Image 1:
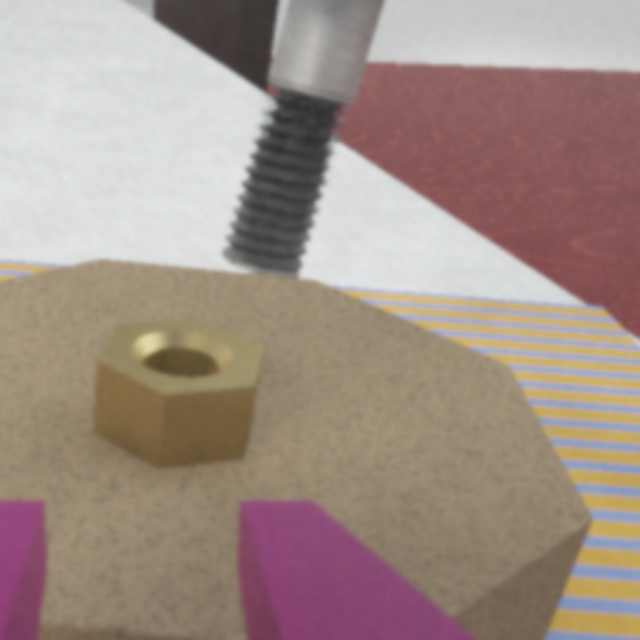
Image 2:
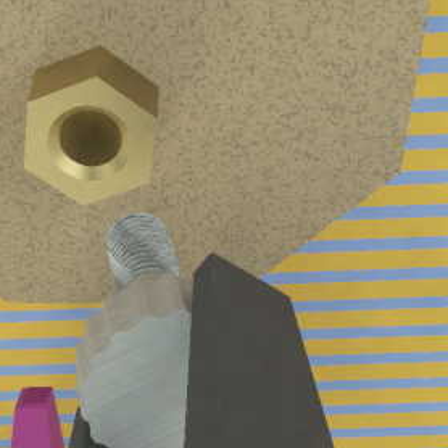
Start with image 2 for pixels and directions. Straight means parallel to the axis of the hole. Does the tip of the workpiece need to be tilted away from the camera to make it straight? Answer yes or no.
no
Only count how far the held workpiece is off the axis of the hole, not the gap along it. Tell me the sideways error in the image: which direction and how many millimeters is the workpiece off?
Right, 10.5 mm
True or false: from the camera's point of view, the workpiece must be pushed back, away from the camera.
False
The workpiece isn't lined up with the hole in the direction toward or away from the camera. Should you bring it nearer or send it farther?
Nearer
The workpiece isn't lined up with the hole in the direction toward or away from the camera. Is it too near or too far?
Too far
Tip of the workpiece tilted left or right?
Left
